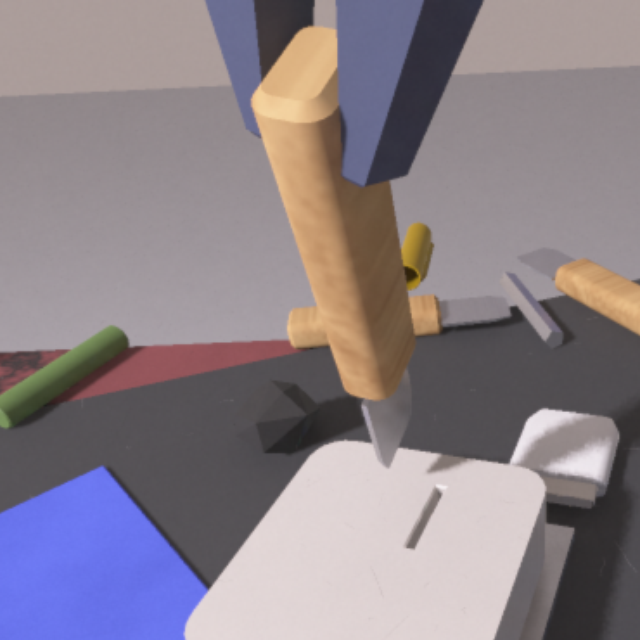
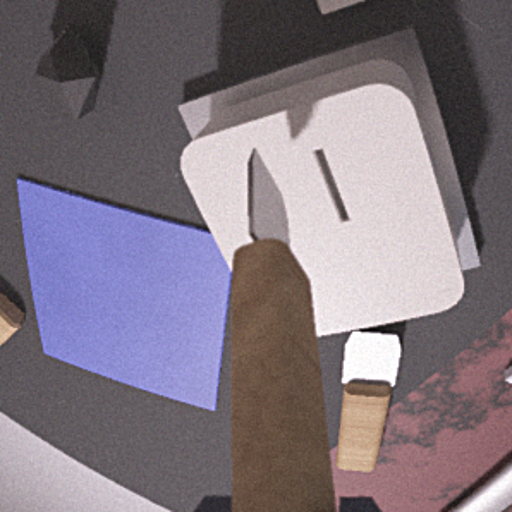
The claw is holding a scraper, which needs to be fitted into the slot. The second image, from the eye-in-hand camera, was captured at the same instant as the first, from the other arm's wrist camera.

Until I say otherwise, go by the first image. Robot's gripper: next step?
Tilt the scraper's tail end 19 degrees away from the viewer, pivoting on its tip. Move the scraper 3.9 mm to the right and 18.6 mm toward the viewer. Then guide it straight in.
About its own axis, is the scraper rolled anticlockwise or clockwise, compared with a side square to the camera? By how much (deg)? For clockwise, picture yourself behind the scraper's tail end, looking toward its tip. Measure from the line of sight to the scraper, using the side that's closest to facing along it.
Clockwise, 31 degrees
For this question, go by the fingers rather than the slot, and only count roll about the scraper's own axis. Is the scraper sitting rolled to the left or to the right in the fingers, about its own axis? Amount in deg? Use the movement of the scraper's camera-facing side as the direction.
Right, 22 degrees
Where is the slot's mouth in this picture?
[426, 515]
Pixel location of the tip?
[399, 441]
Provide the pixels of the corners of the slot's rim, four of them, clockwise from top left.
[436, 486], [445, 487], [414, 547], [405, 546]
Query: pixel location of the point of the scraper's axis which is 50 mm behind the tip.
[369, 315]
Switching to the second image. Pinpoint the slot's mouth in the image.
[332, 186]
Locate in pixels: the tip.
[268, 172]
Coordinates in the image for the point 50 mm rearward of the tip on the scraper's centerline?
[275, 328]
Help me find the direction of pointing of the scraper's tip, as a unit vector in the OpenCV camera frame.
[-0.07, -0.61, 0.79]
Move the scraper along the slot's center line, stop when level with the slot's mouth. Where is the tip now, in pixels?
[277, 153]
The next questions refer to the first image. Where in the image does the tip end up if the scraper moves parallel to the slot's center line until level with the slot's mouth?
[405, 475]
